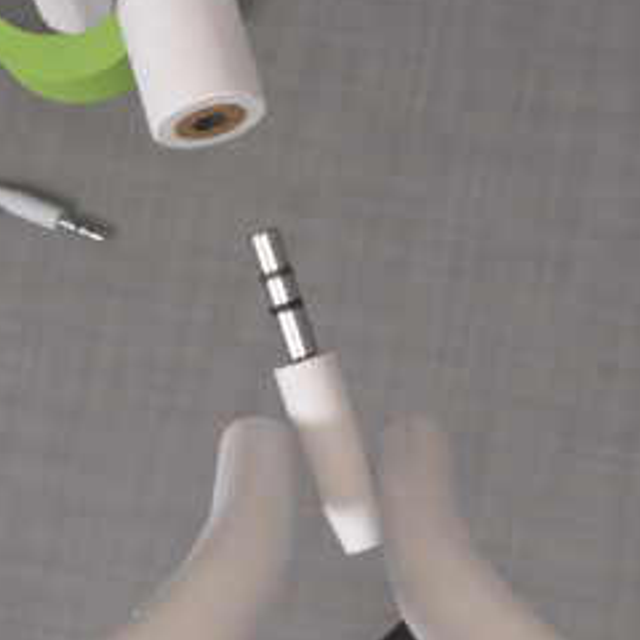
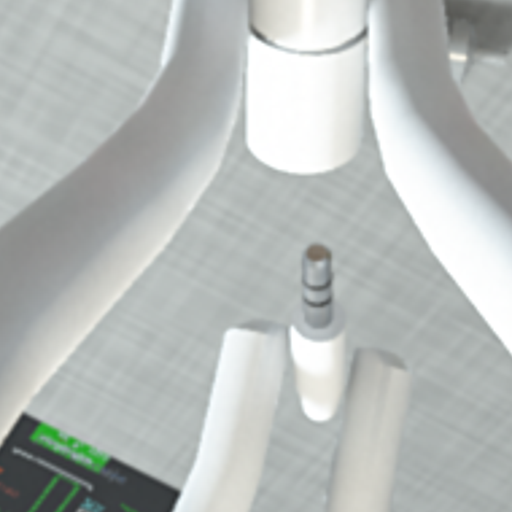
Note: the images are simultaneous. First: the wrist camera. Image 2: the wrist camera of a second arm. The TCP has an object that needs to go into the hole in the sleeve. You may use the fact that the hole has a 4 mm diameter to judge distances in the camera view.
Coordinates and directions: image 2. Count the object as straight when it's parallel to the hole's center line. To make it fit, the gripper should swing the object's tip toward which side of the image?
Right
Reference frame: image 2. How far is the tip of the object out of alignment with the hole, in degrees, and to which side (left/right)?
2 degrees, left
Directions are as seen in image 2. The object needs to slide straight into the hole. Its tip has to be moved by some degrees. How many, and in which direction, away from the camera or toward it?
17 degrees, away from the camera.
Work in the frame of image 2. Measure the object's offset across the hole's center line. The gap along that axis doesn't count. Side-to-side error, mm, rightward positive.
2 mm
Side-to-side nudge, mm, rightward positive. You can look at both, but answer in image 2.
-2 mm
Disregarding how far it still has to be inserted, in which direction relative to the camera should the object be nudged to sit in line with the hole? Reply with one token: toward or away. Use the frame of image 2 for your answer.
away
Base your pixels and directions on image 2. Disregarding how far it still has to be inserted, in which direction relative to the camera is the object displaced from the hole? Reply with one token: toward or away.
toward
